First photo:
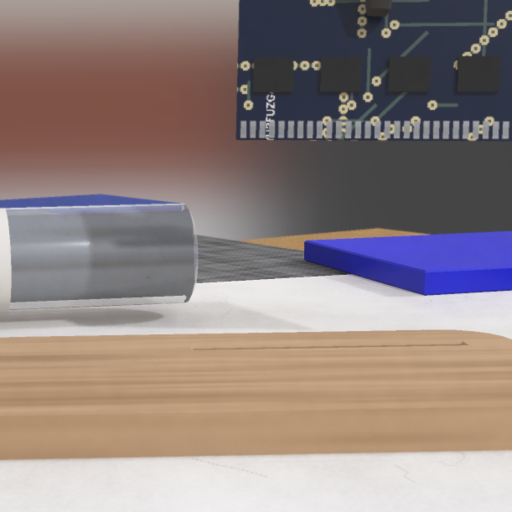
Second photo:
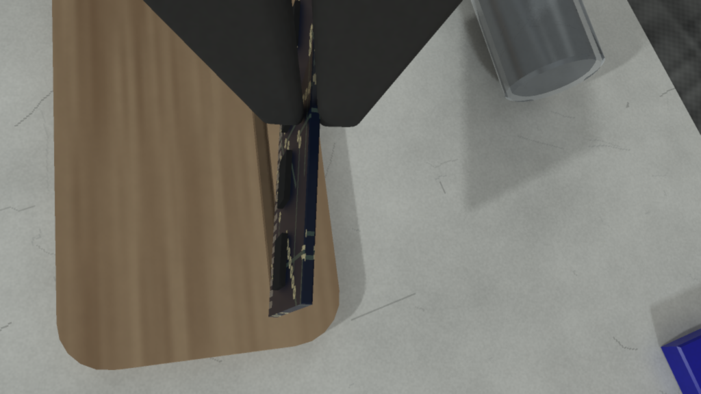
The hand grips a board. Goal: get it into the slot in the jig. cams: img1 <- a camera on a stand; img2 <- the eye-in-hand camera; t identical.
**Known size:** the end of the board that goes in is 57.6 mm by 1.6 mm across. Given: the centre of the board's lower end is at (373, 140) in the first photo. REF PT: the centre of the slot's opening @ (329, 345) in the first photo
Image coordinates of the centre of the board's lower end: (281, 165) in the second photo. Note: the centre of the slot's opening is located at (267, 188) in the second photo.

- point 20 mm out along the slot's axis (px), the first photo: (331, 254)
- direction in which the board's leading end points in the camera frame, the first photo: [-0.01, 1.00, 0.08]
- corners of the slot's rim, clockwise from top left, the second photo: (251, 86), (263, 85), (285, 298), (273, 300)
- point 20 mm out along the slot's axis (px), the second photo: (271, 164)
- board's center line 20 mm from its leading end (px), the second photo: (301, 130)
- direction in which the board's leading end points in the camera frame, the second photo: [-0.26, 0.25, 0.93]
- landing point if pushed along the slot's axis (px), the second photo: (270, 218)
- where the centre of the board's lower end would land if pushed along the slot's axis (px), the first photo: (366, 345)

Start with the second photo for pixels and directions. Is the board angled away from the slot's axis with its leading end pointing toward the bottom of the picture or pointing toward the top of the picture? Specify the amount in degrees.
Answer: up, 1°

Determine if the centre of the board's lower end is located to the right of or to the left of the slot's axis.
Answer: right

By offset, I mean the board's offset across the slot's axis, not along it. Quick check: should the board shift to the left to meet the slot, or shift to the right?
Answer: It should shift to the left.

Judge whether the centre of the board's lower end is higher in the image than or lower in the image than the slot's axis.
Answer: lower

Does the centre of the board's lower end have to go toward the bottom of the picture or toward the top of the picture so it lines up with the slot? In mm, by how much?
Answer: up, 8.2 mm

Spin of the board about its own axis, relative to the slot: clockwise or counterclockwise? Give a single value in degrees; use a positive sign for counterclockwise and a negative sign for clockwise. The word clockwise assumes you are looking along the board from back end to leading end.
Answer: -9

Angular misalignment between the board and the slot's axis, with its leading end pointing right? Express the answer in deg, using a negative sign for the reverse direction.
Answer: -5
